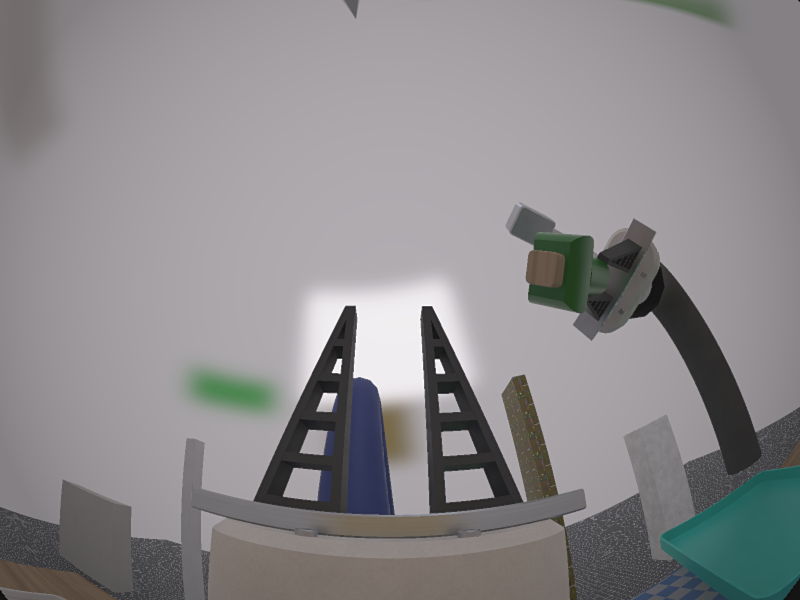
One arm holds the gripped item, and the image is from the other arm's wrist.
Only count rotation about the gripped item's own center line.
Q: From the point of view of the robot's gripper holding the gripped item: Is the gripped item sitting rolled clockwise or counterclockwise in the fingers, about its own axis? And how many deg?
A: Clockwise, 25°

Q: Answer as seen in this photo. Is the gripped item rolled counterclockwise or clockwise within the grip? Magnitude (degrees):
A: Counterclockwise, 25°

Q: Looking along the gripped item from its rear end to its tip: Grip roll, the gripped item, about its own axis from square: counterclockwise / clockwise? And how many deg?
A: Clockwise, 25°
